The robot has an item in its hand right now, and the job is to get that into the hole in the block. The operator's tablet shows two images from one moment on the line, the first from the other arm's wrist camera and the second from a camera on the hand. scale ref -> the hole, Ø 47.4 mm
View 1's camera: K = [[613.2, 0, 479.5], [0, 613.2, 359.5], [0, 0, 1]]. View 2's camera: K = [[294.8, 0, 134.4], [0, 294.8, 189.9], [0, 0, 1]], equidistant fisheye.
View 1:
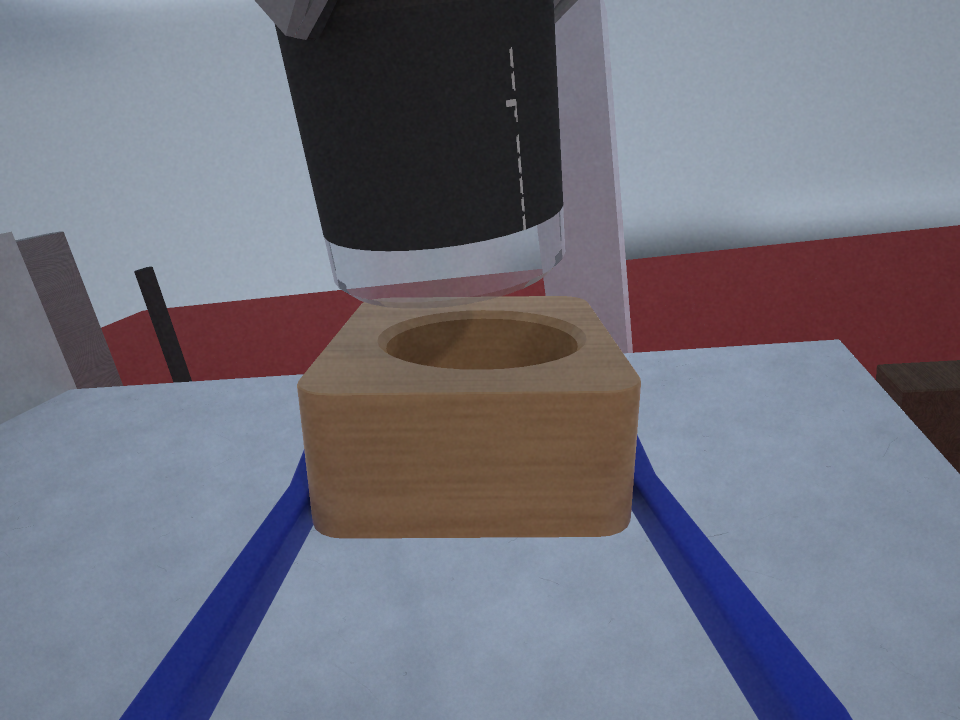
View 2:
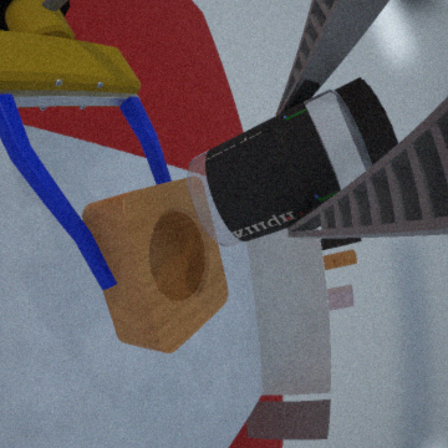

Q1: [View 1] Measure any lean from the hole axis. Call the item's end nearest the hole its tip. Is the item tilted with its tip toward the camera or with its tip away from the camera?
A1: It's tilted 8.4° with its tip away from the camera.
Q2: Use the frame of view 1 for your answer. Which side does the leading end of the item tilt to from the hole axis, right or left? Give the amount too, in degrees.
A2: Right, 5.8 degrees
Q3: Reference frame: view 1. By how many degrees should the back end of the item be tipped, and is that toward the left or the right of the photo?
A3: 5.8°, toward the right.
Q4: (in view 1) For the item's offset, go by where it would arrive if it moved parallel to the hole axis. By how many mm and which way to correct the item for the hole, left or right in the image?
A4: 7 mm right
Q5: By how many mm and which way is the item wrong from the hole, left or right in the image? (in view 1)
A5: 7 mm left
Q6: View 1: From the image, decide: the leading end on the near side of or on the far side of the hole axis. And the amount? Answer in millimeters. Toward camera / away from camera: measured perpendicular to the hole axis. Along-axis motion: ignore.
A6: Near side, 24 mm
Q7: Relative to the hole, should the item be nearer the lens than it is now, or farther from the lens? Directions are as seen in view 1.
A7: Farther
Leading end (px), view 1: (450, 267)
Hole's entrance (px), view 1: (481, 335)
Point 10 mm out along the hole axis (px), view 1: (481, 295)
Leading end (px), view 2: (212, 201)
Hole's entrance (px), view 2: (183, 255)
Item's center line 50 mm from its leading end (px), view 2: (309, 160)
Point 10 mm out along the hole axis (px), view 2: (199, 254)
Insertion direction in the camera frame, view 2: [-0.69, 0.20, 0.70]
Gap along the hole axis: 21 mm
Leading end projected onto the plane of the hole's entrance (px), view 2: (178, 208)
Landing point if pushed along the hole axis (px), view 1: (453, 366)
